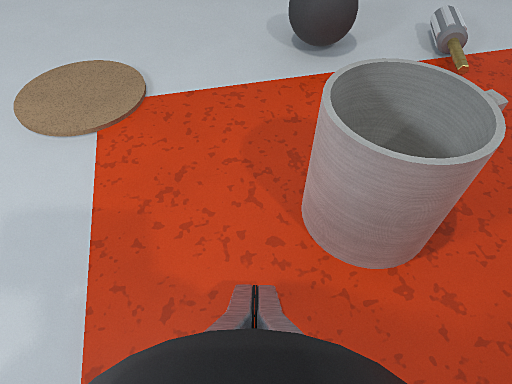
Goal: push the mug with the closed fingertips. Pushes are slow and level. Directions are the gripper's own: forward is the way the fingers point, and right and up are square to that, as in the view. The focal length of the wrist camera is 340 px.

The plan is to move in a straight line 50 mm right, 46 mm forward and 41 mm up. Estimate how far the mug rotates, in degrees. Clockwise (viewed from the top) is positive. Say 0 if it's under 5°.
12
